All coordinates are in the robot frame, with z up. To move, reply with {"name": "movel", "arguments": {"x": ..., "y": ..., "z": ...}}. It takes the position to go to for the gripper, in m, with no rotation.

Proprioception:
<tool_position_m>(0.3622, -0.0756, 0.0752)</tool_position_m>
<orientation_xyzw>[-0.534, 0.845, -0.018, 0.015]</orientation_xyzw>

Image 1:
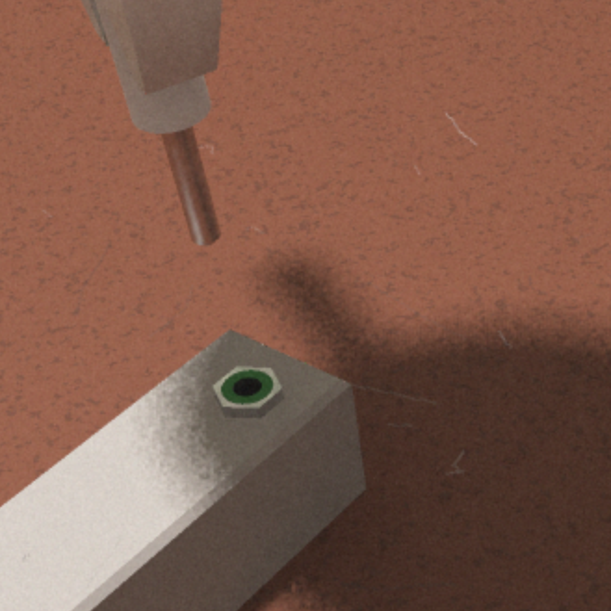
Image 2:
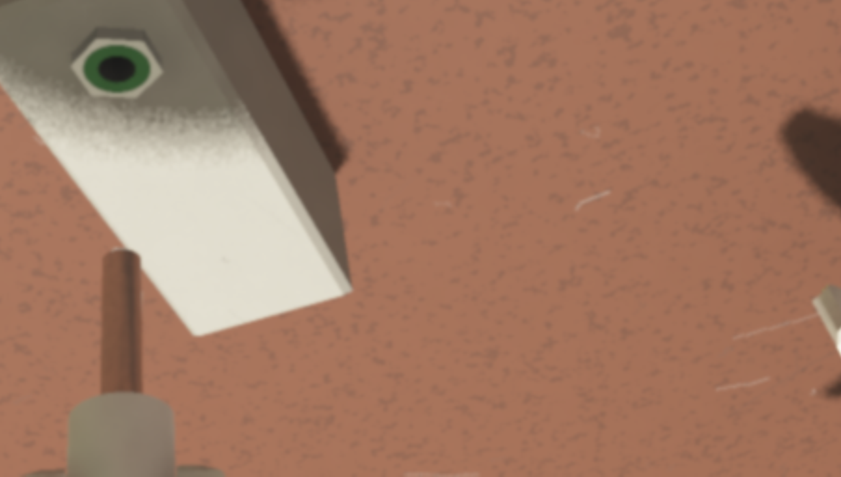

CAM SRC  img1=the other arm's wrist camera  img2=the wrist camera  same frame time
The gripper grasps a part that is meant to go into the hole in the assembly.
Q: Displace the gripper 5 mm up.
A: {"name": "movel", "arguments": {"x": 0.3622, "y": -0.0756, "z": 0.0802}}
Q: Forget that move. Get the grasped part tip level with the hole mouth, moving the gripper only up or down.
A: {"name": "movel", "arguments": {"x": 0.3622, "y": -0.0756, "z": 0.0494}}
